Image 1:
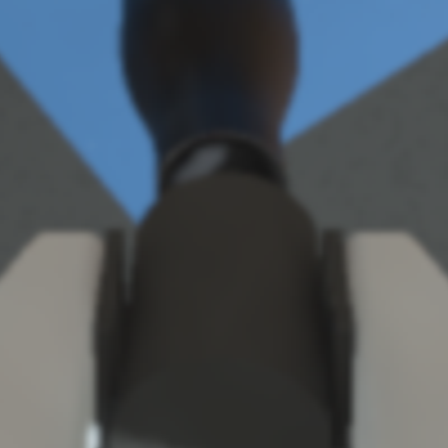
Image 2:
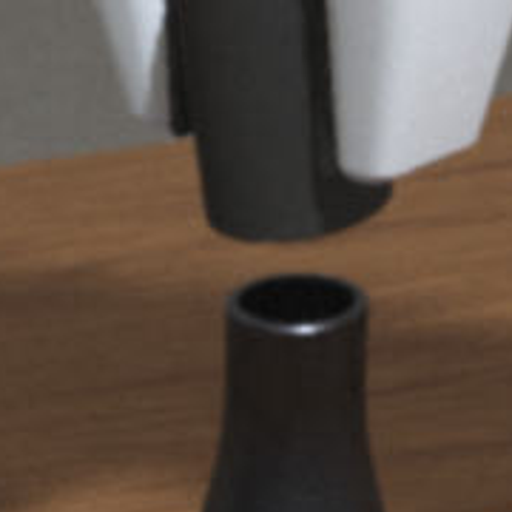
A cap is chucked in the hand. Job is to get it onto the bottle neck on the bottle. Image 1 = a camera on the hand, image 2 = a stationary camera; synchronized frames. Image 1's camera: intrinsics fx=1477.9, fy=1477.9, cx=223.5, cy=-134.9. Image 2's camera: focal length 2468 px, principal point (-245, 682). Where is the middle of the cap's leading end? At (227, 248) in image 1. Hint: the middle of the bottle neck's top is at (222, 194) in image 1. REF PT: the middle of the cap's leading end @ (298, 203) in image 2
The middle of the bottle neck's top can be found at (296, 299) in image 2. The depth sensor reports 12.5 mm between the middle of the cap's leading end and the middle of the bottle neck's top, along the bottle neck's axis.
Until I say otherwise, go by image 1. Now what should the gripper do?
Tilt the cap's back end 4 degrees to the right and 6 degrees nearer to the camera, pivoting on its leading end. Then guide it straight on.
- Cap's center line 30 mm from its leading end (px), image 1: (221, 440)
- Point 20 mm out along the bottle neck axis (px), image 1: (229, 284)
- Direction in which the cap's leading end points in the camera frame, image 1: [0.02, -0.41, 0.91]
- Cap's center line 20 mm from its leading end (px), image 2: (278, 45)
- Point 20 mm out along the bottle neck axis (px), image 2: (298, 144)
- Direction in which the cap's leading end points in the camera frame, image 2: [0.23, 0.82, 0.53]
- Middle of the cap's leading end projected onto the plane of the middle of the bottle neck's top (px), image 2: (296, 299)
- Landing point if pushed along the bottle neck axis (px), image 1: (222, 194)

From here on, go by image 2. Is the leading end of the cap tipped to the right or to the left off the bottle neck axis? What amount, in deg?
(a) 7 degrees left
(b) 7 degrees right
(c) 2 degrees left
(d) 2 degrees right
b
